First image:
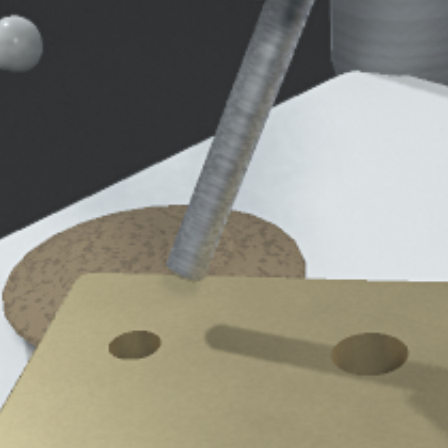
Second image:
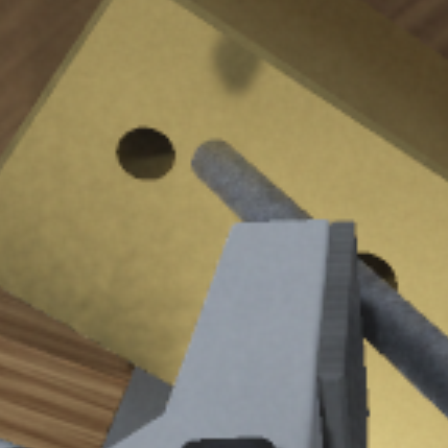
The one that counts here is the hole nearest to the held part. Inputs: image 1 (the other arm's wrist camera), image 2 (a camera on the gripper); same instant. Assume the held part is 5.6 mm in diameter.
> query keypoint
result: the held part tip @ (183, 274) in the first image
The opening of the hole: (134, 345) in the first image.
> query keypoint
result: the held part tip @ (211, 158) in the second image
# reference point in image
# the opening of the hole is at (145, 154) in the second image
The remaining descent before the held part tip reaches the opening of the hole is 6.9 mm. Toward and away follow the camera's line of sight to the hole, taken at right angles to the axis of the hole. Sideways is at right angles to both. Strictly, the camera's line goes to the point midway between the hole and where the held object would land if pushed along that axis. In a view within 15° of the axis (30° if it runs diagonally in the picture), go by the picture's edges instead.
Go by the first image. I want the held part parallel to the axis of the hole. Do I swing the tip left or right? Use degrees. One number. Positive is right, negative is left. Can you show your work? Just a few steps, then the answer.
Tip at (183, 274)
30 mm back along its center line: (267, 59)
If it were straight, that would be at (153, 53)
The difference has a component of 114.3 px right
At about 8.04 px/mm, that's 114.3 / 8.04 = 14.2 mm
Its rear end leans asin(14.2 / 30) = 28° that way, so its tip points left
Final answer: 28
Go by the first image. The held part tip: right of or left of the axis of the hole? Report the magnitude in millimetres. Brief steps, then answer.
Tip at (183, 274), hole at (134, 345)
Gap along the axis ≈ 6.9 mm
Pushed straight in, it lands at (189, 318)
Its miss has a component of 58.3 px right
Scale that way ≈ 7.11 px/mm
Offset = 58.3 / 7.11 = 8.2 mm
Final answer: right, 8.2 mm
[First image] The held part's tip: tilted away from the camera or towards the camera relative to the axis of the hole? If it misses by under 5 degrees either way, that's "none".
towards
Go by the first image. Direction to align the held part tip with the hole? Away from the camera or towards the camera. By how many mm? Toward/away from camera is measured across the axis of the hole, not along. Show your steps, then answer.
The first image: tip at (183, 274), hole at (134, 345)
The second image: tip at (211, 158), hole at (145, 154)
Let g be the gap along the axis, d the offset away from the first image's camera, and s the offset to the right in the first image
s ≈ 8.2 mm
In the first image it looks 8.4 mm out along the axis: 0.85 g + 0.53 d - 0.02 s = 8.4
In the second image it looks -2.6 mm out along the axis: 0.43 g - 0.89 d - 0.13 s = -2.6
Solving: g = 6.9 mm, d = 5.1 mm
Final answer: towards, 5.1 mm
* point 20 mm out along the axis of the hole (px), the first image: (111, 211)
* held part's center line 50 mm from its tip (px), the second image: (410, 341)
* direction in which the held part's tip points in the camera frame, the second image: [-0.52, -0.39, 0.76]
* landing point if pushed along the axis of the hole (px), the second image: (218, 136)
